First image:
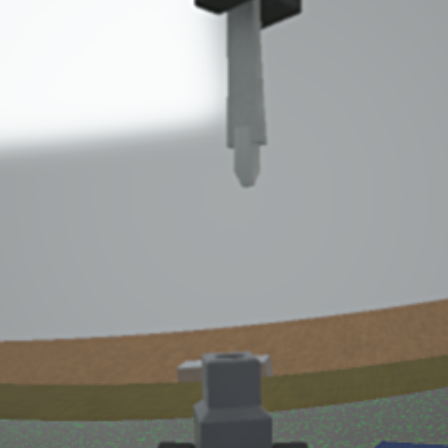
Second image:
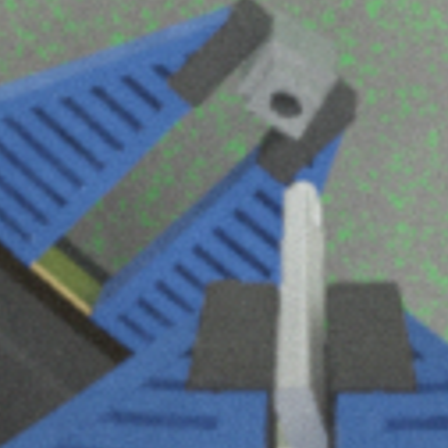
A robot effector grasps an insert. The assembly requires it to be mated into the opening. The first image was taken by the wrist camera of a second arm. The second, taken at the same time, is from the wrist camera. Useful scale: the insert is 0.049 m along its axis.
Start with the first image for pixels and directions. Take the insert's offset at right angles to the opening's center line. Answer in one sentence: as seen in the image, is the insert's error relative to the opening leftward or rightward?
Its error is rightward.
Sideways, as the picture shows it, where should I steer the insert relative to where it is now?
Further left
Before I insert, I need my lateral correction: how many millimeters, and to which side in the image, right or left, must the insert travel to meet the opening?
3.6 mm, left
